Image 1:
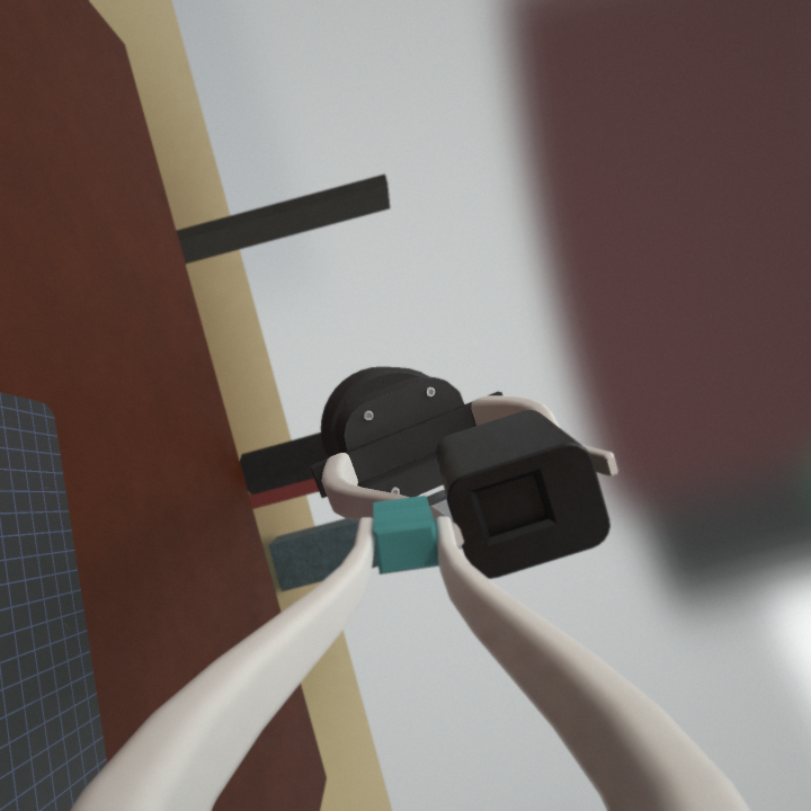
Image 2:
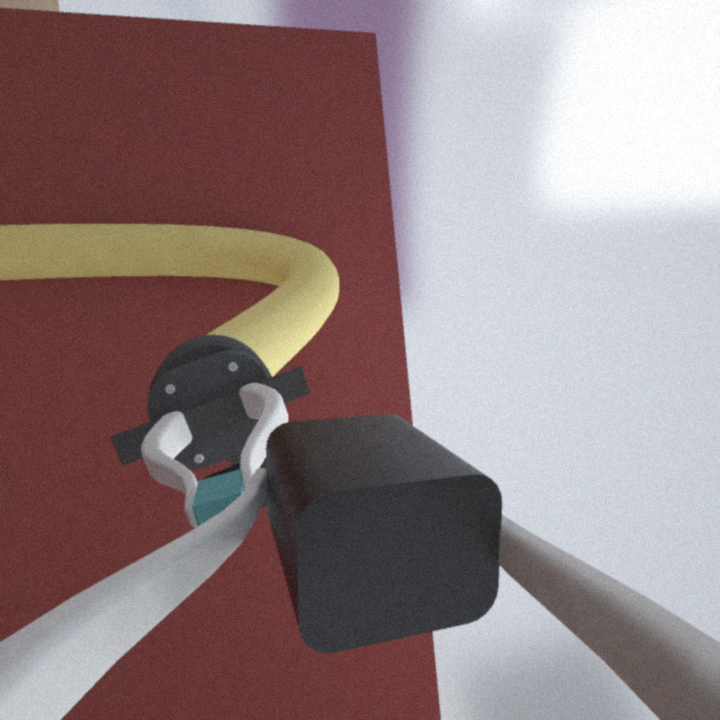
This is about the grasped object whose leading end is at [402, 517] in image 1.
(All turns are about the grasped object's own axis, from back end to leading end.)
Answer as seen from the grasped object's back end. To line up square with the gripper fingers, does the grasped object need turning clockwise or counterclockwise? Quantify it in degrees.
clockwise, 7°
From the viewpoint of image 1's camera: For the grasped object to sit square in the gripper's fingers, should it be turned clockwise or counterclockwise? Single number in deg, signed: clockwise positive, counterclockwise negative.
7
